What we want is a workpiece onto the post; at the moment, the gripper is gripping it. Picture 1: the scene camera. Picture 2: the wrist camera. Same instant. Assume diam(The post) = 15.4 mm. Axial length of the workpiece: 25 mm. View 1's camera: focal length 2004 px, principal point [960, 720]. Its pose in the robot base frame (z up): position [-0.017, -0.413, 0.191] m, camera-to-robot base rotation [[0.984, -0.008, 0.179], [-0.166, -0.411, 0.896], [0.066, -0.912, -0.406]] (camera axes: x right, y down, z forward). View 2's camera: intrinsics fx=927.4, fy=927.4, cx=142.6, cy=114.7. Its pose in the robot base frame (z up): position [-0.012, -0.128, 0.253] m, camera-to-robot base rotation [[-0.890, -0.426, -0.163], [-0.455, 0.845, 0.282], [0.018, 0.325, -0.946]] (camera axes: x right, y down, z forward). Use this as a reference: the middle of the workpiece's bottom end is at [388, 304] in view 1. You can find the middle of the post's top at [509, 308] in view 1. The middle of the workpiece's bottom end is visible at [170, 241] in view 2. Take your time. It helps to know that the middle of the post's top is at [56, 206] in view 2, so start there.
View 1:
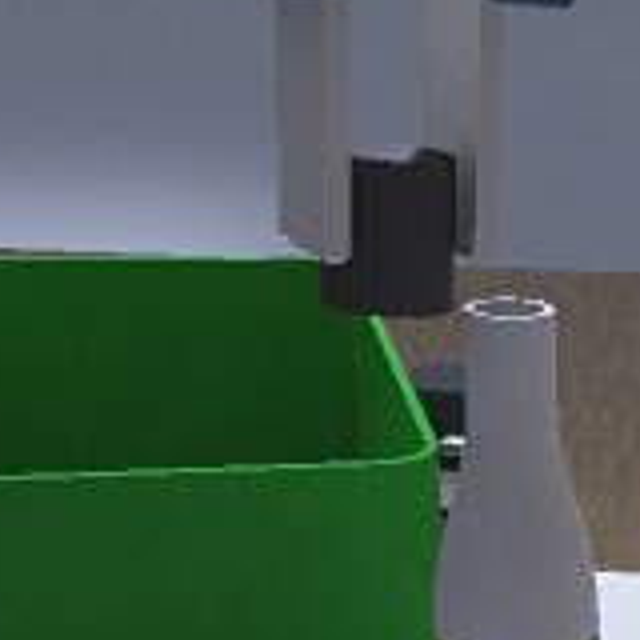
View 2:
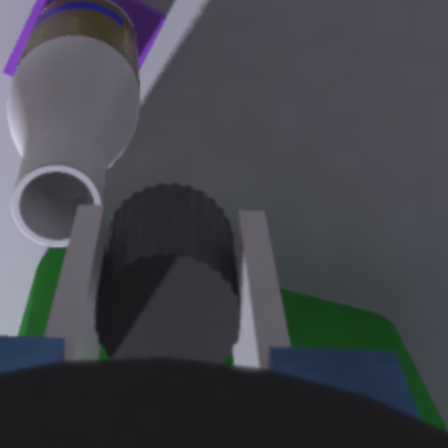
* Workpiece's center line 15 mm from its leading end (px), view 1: [388, 213]
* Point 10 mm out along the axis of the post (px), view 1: [507, 249]
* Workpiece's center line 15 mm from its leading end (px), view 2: [168, 285]
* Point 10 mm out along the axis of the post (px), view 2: [52, 233]
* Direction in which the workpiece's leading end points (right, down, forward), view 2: [0.04, -0.33, 0.94]
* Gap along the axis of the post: 1 mm
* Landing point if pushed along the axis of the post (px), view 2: [169, 239]
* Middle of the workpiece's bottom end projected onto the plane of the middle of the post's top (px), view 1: [388, 309]
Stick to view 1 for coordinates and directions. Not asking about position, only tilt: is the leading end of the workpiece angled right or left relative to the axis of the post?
Left
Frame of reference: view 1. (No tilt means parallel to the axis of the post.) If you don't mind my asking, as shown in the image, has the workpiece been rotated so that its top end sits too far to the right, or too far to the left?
Its top end sits 3° too far to the right.
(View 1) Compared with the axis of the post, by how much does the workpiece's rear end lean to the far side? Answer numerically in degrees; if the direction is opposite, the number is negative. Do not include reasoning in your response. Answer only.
1
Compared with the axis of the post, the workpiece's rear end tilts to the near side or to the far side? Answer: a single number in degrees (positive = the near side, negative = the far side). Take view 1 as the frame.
-1
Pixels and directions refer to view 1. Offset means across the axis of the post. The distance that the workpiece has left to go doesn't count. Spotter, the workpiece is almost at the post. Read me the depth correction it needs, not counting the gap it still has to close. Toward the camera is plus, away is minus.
-2 mm
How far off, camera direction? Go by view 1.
2 mm too close to the camera.
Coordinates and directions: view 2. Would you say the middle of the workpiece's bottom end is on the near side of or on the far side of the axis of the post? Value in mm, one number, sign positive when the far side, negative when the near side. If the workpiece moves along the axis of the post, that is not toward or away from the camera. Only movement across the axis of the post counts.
6
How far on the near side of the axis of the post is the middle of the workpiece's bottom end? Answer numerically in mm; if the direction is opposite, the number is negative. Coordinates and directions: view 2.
-6
